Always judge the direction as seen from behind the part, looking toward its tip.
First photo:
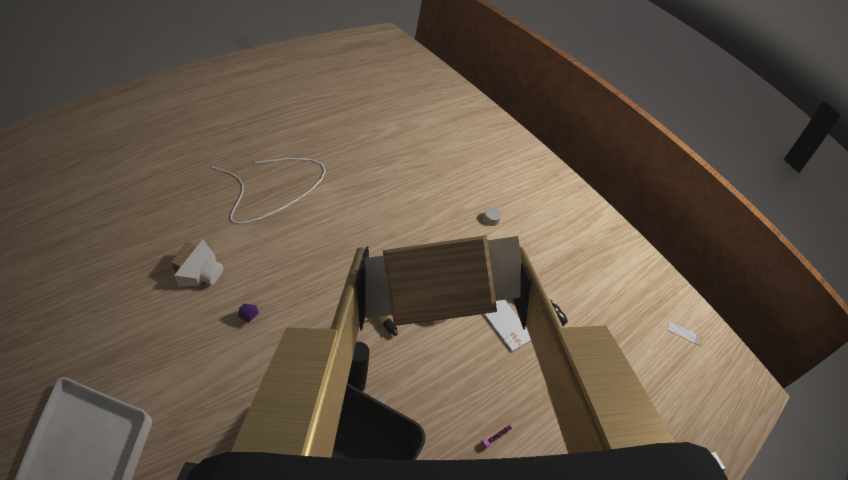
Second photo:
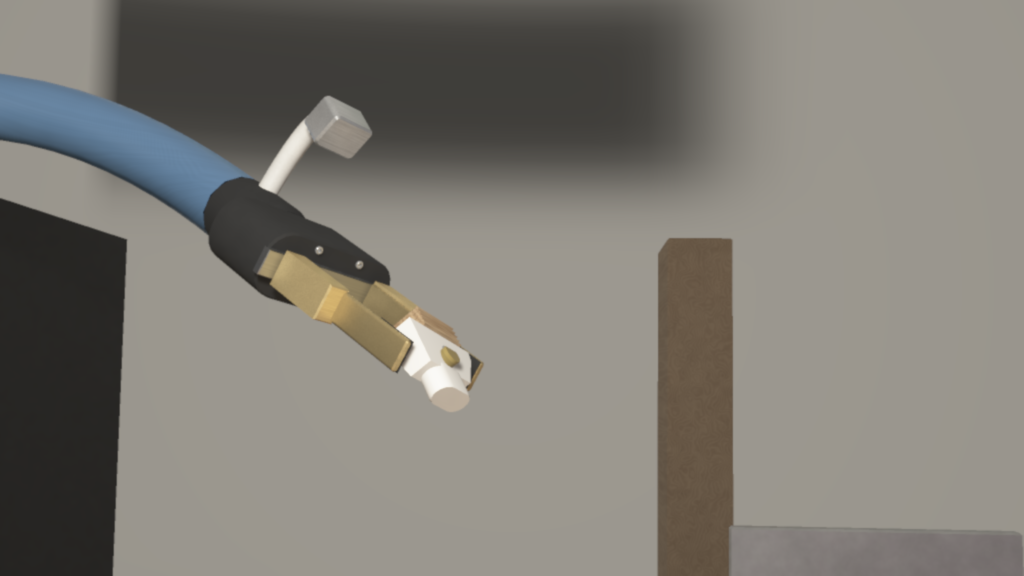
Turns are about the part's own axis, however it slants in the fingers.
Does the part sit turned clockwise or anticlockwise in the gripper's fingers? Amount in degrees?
8 degrees anticlockwise
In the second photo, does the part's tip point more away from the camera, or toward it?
Toward
